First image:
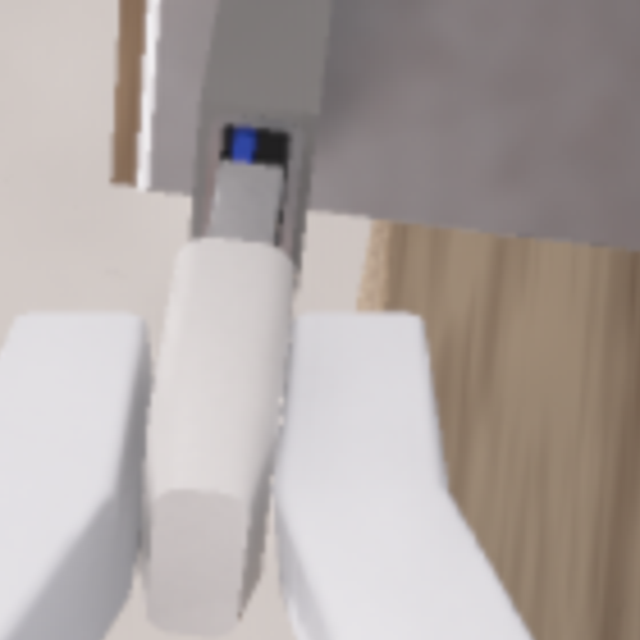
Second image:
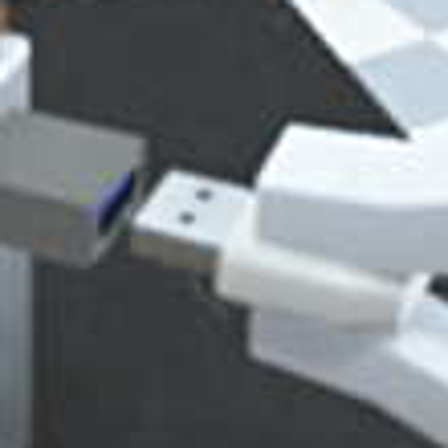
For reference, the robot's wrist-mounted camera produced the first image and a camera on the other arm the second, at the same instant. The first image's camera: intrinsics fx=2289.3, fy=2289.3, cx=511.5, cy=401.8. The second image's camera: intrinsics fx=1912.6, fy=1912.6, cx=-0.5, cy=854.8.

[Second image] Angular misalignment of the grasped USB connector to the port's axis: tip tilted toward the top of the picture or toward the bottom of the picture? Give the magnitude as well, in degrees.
0°
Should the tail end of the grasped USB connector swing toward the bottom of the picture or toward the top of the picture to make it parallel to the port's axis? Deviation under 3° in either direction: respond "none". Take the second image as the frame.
none
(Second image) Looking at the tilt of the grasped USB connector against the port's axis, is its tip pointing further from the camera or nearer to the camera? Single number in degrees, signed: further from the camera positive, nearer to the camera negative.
0
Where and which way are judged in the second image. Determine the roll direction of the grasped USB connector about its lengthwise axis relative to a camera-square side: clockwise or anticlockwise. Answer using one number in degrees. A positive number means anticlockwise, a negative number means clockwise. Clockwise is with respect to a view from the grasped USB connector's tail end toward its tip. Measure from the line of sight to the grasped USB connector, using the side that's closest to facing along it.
35
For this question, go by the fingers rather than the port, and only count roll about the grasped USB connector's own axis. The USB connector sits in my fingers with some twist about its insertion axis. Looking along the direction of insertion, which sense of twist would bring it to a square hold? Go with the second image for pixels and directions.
Counterclockwise
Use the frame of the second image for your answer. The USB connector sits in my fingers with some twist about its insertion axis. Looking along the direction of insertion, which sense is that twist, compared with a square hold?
Clockwise
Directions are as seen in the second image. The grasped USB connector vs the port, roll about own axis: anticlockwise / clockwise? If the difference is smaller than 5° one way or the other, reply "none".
none
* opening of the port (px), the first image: (250, 197)
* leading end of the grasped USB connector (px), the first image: (245, 230)
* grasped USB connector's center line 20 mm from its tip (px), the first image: (218, 415)
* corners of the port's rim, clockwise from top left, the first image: (223, 122), (292, 131), (277, 269), (211, 261)
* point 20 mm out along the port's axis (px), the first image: (224, 373)
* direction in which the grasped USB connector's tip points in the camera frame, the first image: [0.00, -0.65, 0.76]
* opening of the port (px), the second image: (116, 204)
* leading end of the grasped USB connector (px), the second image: (150, 211)
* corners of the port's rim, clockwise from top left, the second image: (138, 159), (136, 196), (95, 249), (96, 212)
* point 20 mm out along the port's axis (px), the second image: (272, 244)
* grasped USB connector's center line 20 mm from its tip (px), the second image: (307, 253)
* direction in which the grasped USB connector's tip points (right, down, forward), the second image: [-0.90, -0.34, 0.29]
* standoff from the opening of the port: 4.3 mm
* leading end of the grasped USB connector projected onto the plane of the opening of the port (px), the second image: (117, 203)
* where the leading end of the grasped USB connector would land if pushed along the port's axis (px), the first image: (251, 195)
